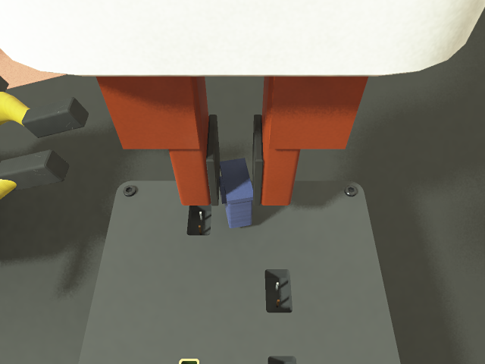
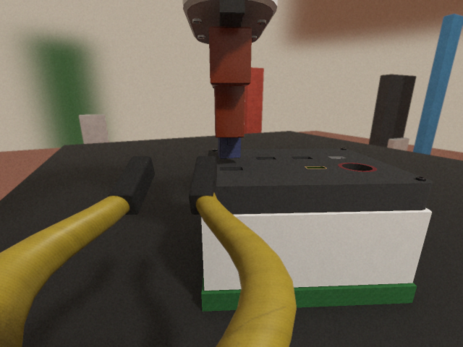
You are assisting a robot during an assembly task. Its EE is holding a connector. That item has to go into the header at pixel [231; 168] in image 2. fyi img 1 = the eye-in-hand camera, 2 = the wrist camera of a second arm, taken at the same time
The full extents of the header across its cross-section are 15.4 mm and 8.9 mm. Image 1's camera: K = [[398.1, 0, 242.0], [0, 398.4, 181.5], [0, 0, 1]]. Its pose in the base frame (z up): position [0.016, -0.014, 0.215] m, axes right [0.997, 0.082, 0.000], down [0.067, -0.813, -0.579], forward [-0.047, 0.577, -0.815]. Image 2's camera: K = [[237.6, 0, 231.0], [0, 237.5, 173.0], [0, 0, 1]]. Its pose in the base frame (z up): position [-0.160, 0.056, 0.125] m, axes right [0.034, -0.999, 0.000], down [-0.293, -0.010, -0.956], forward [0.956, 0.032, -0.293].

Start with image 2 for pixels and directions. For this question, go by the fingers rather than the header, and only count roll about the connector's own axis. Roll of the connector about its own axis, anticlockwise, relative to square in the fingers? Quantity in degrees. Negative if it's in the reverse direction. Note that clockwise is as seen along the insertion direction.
+11

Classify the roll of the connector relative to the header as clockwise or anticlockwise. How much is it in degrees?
anticlockwise, 11 degrees

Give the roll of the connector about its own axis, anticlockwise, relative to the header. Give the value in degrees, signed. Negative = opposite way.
+11

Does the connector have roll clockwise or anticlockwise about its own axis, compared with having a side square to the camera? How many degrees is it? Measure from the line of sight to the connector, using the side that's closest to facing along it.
anticlockwise, 13 degrees

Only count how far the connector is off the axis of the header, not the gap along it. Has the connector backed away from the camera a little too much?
Yes

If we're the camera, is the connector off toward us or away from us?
away from us
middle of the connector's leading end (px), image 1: (237, 209)
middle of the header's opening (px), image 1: (199, 217)
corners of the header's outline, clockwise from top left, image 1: (189, 200), (212, 200), (210, 235), (186, 235)
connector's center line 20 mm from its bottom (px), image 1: (236, 178)
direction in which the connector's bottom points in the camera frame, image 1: [0.00, 0.58, 0.82]
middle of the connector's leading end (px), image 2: (229, 157)
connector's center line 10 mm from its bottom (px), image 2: (229, 143)
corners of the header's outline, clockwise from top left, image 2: (219, 167), (241, 166), (243, 170), (219, 170)
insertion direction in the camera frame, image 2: [0.00, 0.96, 0.29]
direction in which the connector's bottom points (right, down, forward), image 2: [0.00, 0.96, 0.29]
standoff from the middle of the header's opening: 5 mm
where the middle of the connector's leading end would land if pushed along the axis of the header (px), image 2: (229, 163)
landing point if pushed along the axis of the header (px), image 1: (237, 216)
